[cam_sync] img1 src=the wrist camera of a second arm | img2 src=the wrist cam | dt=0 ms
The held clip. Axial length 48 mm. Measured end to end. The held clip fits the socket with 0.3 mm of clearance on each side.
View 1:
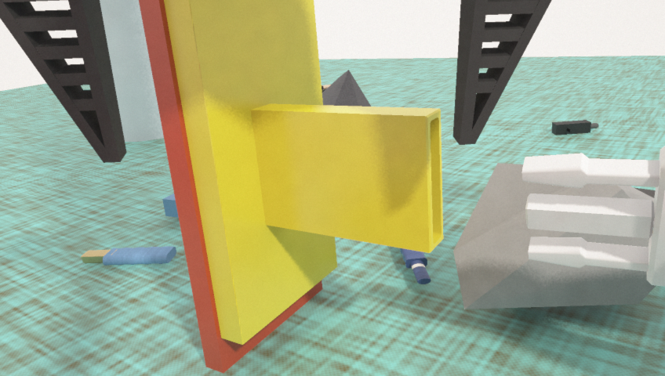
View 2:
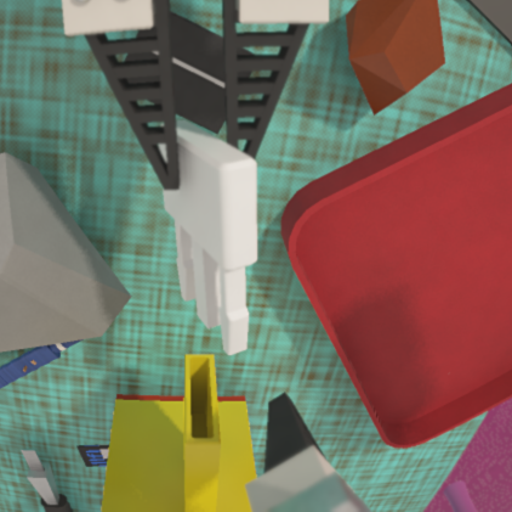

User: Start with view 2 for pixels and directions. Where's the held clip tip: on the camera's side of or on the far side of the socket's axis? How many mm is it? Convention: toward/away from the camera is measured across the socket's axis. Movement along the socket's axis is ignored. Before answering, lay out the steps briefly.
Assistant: View 2: leading end at (211, 320), socket at (200, 394)
View 1: leading end at (527, 210), socket at (436, 182)
Let g be the gap along the axis, d the offset away from view 2's camera, and s the offset to the right in view 2
s ≈ 2.1 mm
In view 2 it looks 19.2 mm out along the axis: 0.71 g + 0.7 d - 0.01 s = 19.2
In view 1 it looks 4.5 mm across the axis (down is positive): 0.96 d + 0.28 s = 4.5
Solving: g = 23.1 mm, d = 4.1 mm
Final answer: far side, 4.1 mm

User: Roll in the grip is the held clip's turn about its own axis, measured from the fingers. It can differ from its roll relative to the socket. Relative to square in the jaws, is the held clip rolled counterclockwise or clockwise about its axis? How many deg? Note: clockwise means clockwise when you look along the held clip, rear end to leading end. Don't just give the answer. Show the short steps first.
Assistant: Across its leading end, its midline runs from (202, 323) to (220, 317)
Square in the fingers, that would run from (201, 321) to (221, 319)
So it's rolled about 24° counterclockwise
Final answer: counterclockwise, 24 degrees

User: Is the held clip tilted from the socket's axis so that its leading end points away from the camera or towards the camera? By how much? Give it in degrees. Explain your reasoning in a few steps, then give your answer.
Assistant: If it were straight, the held clip would be seen about 54° from end-on
It's seen about 52° from end-on
Its rear end leans 54 - 52 = 2° towards the camera, so its leading end points away from the camera
Final answer: away, 2 degrees

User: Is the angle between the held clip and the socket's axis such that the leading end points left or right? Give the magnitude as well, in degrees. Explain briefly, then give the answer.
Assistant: Leading end at (211, 320)
30 mm back along its center line: (205, 216)
If it were straight, that would be at (217, 214)
The difference has a component of 12.2 px left
At about 4.36 px/mm, that's 12.2 / 4.36 = 2.8 mm
Its rear end leans asin(2.8 / 30) = 5° that way, so its leading end points right
Final answer: right, 5 degrees

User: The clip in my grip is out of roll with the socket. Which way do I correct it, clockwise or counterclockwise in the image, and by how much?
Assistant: Clockwise, by 24°.

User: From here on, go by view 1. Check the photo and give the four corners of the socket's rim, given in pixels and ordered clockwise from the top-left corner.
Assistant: (429, 121), (438, 116), (441, 236), (433, 245)

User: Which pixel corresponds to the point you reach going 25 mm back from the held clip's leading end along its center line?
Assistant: (651, 219)

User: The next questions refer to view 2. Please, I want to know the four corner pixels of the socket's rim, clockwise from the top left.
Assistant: (189, 357), (209, 357), (214, 438), (191, 438)

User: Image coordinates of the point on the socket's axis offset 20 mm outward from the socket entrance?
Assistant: (202, 339)

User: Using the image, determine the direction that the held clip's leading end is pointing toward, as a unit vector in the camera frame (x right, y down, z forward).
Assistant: [0.02, 0.89, 0.45]

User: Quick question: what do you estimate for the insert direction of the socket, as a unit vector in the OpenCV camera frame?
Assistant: [-0.07, 0.90, 0.42]

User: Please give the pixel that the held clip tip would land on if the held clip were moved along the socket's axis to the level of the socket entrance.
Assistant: (208, 384)

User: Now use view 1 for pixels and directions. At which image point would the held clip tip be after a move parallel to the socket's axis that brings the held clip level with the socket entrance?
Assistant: (432, 199)
